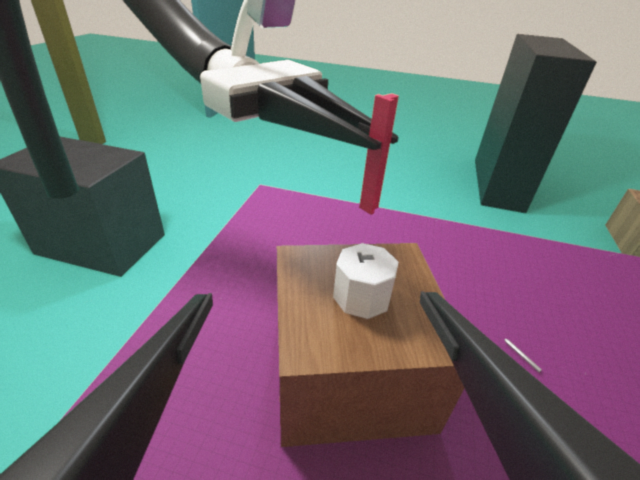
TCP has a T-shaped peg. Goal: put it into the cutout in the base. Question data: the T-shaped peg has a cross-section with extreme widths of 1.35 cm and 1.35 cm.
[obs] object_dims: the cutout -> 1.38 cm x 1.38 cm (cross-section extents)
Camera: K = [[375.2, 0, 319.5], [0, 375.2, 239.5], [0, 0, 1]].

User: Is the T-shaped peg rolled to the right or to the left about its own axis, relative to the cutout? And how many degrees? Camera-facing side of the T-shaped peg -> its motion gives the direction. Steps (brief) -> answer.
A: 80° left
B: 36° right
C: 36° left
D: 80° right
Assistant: Across its tip, its midline runs from (364, 205) to (376, 212)
Matched to the cutout, that would run from (368, 204) to (372, 213)
So it's rolled about 36° to the right
Answer: B
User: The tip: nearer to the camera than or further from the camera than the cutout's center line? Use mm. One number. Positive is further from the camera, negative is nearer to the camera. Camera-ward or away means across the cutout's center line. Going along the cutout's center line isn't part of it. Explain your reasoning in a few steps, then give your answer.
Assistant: Tip at (370, 208), cutout at (366, 257)
Gap along the axis ≈ 43.9 mm
Pushed straight in, it lands at (363, 250)
Its miss has a component of 6.1 px further from the camera
Scale that way ≈ 0.71 px/mm
Offset = 6.1 / 0.71 = 8.6 mm
Answer: 8.6
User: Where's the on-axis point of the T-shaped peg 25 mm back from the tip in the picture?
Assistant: (375, 181)
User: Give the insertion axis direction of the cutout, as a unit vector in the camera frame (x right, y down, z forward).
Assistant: [-0.06, 0.79, 0.61]
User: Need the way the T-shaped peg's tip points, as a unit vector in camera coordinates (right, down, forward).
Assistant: [-0.06, 0.79, 0.61]
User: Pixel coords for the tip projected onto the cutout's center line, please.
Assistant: (373, 214)
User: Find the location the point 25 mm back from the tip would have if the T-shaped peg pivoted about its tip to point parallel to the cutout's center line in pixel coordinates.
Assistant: (374, 181)
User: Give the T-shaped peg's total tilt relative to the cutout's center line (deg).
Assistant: 0°
